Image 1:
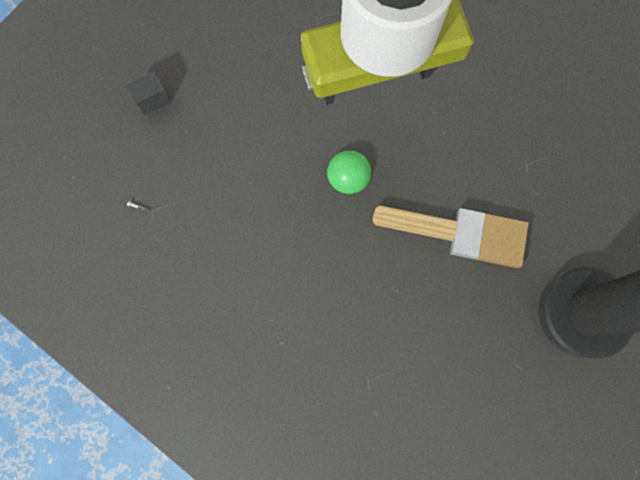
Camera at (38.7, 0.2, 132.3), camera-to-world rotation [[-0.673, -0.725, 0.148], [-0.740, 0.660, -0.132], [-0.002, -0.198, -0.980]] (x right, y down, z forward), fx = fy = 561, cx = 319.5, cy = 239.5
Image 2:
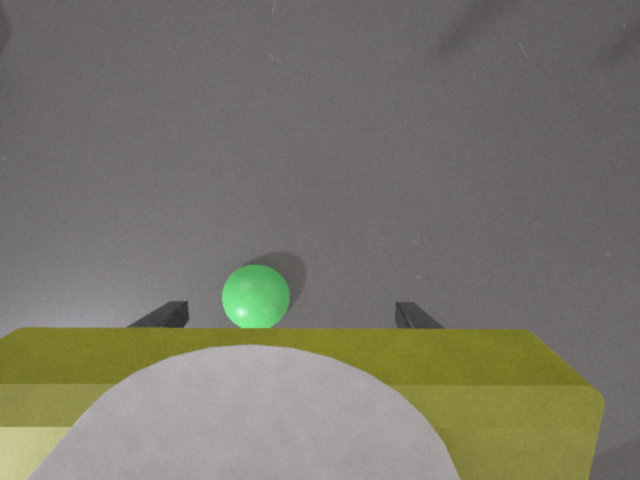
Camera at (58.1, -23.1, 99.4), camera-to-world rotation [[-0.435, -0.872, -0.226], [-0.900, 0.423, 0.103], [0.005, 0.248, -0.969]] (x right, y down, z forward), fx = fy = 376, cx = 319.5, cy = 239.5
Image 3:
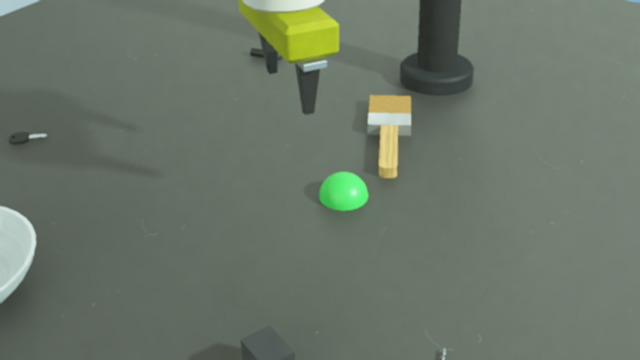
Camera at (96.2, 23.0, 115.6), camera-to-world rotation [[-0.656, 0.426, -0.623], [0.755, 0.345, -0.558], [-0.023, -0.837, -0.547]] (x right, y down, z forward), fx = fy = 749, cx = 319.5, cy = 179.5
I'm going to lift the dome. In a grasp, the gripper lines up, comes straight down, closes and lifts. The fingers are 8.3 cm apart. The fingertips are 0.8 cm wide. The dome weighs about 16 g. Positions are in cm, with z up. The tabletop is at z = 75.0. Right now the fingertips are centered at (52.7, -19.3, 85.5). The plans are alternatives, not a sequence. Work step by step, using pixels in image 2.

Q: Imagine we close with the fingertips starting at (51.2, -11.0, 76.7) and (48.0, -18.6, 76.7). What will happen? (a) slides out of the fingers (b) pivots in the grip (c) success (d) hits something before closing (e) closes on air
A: Open fingertips: (198, 323) and (323, 316)
Their height above the table: 1.7 cm
Way in: clear.
The fingers overlap it by 0.5 cm from their tips.
They meet a corner or a slope.
That's too steep for friction to hold.
Answer: a

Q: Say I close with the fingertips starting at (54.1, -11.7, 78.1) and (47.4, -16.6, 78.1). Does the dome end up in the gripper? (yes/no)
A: Open fingertips: (177, 289) and (299, 346)
Their height above the table: 3.1 cm
Way in: clear.
Between the pads: nothing. They close 0.7 cm short of it.
Answer: no
